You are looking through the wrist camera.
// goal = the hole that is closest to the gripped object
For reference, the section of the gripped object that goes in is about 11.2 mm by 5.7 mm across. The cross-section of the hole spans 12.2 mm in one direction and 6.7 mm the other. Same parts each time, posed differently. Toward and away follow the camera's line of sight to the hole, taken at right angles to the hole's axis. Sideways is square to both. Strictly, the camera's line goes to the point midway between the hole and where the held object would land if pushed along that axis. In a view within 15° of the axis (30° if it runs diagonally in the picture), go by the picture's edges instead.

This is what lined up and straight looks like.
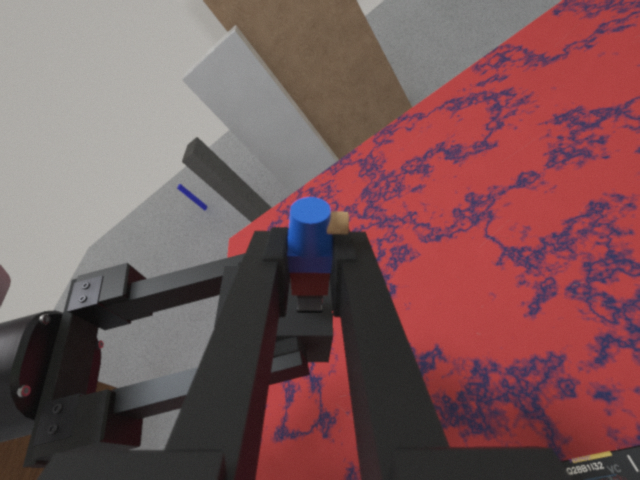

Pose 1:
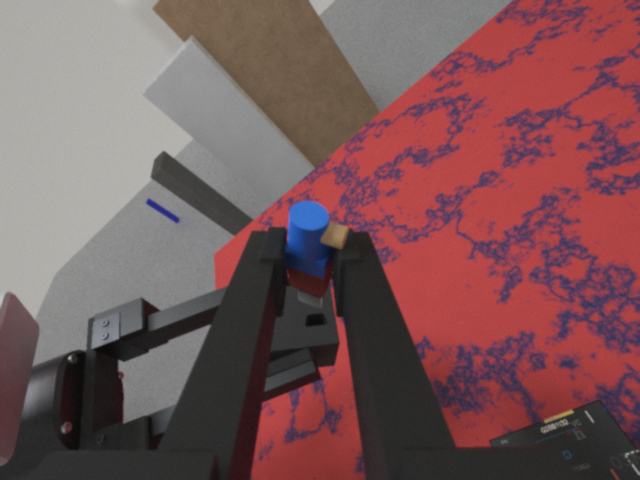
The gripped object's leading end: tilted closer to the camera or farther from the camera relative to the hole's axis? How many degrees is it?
4 degrees farther
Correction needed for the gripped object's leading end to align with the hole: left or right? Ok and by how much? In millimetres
2.4 mm right
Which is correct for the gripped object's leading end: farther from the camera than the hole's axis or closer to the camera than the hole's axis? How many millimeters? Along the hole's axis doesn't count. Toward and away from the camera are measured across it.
1.0 mm closer
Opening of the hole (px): (315, 319)
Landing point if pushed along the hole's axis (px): (311, 321)

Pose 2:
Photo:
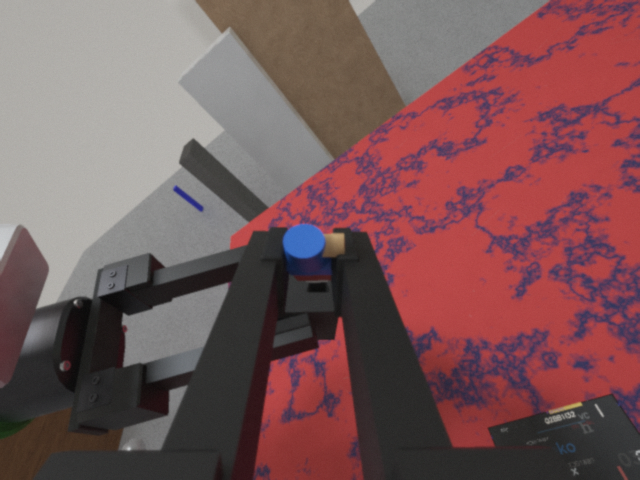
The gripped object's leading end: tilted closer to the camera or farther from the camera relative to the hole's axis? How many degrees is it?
20 degrees farther
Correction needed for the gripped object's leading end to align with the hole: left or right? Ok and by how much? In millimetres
0.5 mm right
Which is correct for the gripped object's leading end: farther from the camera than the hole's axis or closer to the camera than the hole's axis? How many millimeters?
2.5 mm closer
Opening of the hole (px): (318, 286)
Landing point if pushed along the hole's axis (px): (316, 291)

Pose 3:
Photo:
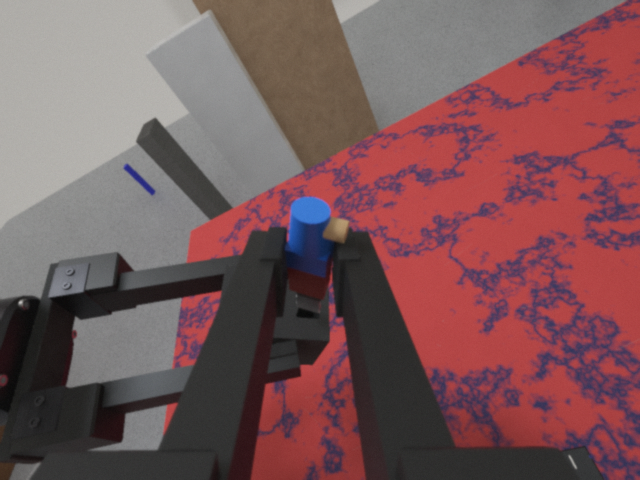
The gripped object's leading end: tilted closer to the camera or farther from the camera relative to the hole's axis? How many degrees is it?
4 degrees farther
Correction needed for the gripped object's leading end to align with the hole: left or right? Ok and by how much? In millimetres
0.7 mm right
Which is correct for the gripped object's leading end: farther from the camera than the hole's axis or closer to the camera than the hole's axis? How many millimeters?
1.8 mm closer
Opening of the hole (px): (308, 311)
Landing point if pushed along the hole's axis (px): (305, 314)

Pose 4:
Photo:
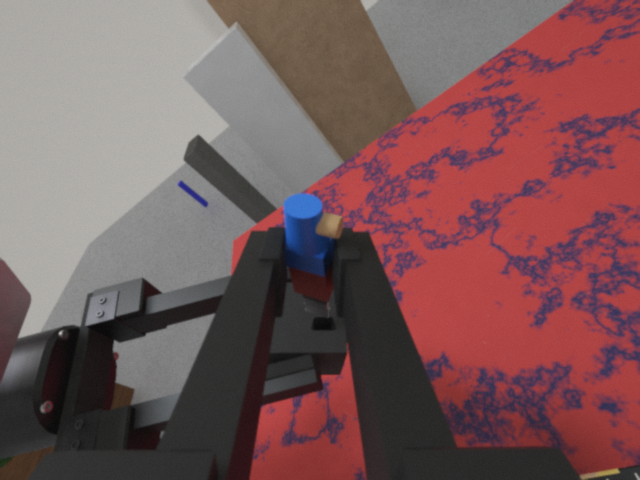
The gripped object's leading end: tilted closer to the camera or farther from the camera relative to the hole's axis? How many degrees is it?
4 degrees closer
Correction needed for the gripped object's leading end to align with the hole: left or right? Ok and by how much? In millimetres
2.8 mm right
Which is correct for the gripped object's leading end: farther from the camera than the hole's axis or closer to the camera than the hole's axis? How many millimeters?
2.8 mm farther
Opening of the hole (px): (323, 323)
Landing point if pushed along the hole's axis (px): (318, 317)

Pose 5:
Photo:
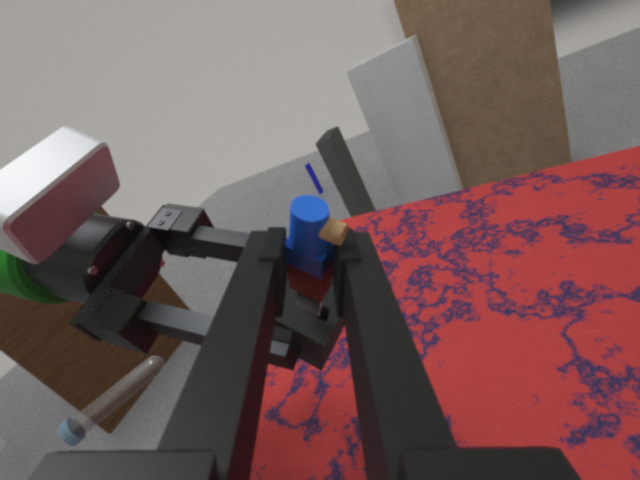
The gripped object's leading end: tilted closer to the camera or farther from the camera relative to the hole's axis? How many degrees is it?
1 degree closer
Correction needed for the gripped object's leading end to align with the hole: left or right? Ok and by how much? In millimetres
3.6 mm right
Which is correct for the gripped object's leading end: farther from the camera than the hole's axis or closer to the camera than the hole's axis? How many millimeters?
1.6 mm closer
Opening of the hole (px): (318, 310)
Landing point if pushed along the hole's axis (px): (310, 313)

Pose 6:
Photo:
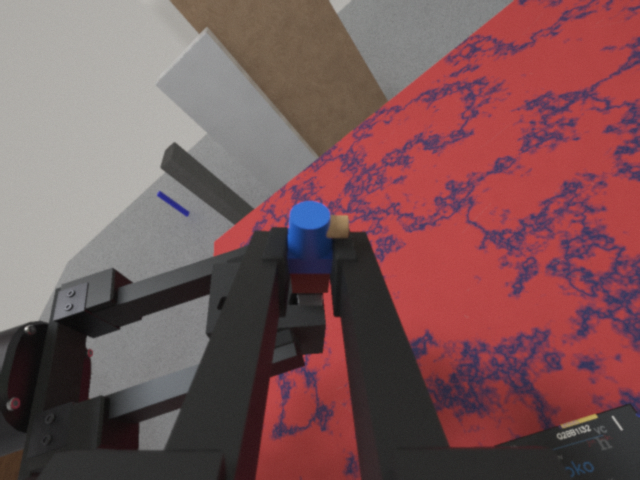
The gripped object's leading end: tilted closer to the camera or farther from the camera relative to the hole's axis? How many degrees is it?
3 degrees farther
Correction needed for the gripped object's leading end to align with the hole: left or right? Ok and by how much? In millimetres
4.4 mm left
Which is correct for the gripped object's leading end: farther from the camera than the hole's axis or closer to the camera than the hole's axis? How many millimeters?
1.5 mm closer
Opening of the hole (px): (300, 298)
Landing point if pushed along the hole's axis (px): (310, 300)

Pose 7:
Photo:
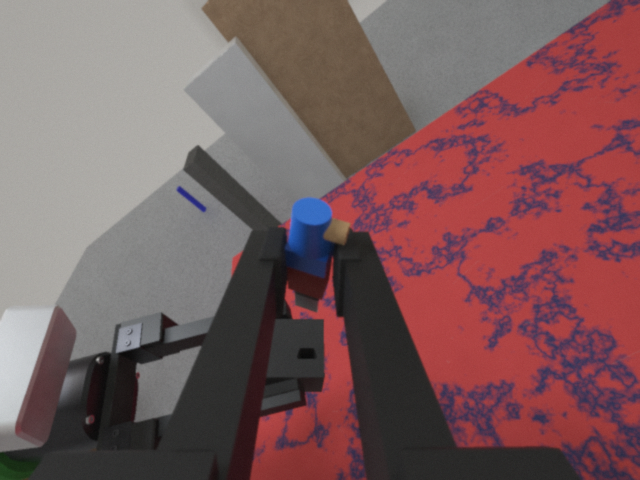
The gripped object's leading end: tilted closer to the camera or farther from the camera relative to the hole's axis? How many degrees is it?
0 degrees
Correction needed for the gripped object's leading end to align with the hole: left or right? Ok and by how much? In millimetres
0.1 mm left
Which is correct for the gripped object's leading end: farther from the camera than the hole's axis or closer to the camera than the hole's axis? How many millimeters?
4.4 mm farther
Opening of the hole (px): (306, 353)
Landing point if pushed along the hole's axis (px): (307, 346)
